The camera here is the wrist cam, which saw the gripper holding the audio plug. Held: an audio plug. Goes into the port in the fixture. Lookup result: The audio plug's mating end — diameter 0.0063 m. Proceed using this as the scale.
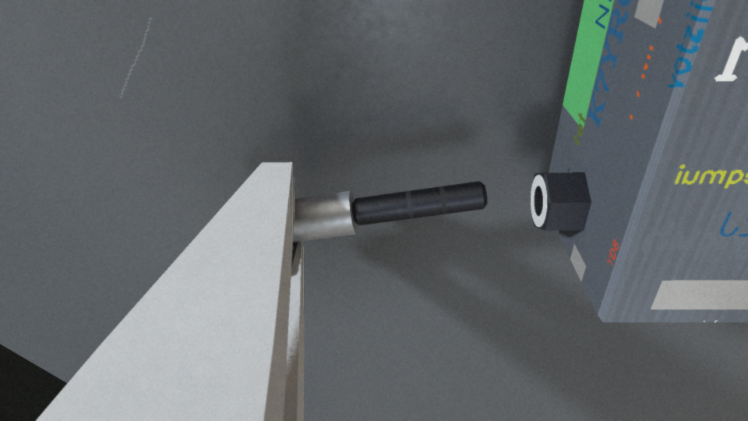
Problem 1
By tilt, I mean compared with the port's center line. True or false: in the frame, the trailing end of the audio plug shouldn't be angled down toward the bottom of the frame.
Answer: True
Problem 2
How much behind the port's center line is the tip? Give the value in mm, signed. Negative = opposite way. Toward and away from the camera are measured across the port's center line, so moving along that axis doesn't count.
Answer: 2.3
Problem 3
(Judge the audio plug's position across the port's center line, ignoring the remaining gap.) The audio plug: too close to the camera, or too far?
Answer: Too far
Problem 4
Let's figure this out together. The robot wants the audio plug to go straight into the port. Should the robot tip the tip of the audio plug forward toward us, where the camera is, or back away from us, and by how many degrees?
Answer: Back away from us, 4.0 degrees.
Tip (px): [485, 194]
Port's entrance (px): [538, 200]
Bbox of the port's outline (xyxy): [533, 185, 543, 216]
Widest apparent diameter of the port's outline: 31 px
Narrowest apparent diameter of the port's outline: 9 px
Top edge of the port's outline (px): [538, 185]
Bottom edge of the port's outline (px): [538, 216]
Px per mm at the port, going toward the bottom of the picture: 4.6
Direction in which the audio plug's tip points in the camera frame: [0.99, -0.13, -0.10]
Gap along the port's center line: 11.0 mm
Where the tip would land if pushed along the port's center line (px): [535, 194]
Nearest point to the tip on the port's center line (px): [487, 201]
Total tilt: 8.3 degrees
